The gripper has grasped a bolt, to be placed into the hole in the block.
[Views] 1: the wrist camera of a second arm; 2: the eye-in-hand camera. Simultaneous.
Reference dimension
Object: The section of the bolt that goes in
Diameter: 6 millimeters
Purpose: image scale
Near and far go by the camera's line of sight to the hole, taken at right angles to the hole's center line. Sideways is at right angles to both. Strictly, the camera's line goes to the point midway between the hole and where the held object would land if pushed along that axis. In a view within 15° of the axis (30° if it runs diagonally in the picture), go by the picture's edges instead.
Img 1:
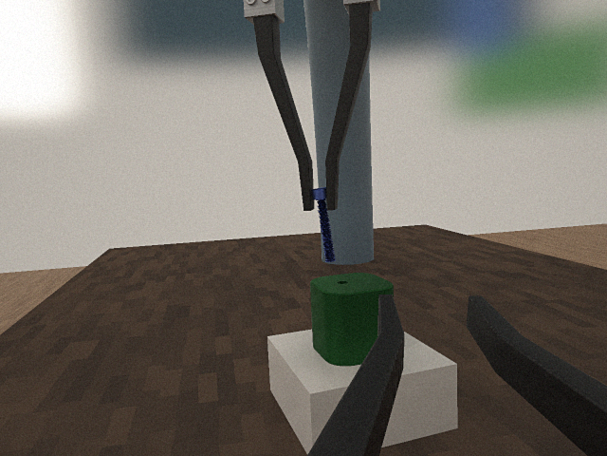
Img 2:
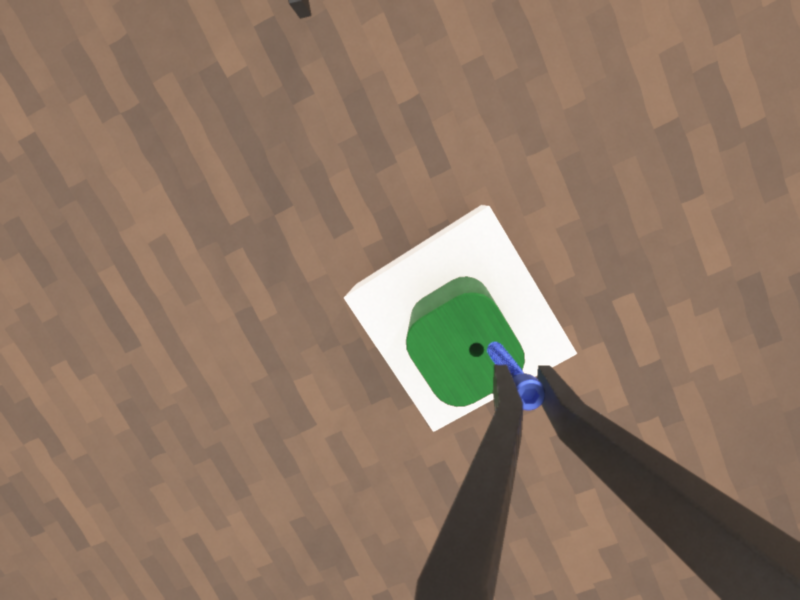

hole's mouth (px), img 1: (342, 282)
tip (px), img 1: (330, 261)
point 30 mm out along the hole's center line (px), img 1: (340, 230)
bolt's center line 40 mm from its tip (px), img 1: (319, 190)
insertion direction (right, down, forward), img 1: [0.05, 0.99, 0.13]
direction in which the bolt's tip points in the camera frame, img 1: [0.16, 0.98, 0.10]
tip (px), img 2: (494, 349)
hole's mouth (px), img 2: (476, 349)
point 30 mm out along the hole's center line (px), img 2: (484, 378)
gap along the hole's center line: 13 mm
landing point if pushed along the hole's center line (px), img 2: (490, 338)
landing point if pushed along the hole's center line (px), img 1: (331, 284)

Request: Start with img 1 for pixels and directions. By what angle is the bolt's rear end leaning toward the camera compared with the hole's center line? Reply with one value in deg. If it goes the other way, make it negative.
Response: -1.4

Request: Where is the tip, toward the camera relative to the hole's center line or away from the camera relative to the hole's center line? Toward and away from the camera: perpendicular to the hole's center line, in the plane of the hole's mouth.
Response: toward

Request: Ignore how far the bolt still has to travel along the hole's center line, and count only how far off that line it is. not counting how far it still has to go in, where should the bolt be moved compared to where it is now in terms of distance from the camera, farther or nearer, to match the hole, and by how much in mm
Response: farther, 4 mm

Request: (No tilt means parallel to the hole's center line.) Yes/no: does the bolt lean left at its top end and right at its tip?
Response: yes

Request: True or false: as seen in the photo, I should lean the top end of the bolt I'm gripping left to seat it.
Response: False

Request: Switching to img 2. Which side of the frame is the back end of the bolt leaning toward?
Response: Right

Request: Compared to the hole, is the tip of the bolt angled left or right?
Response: Left.
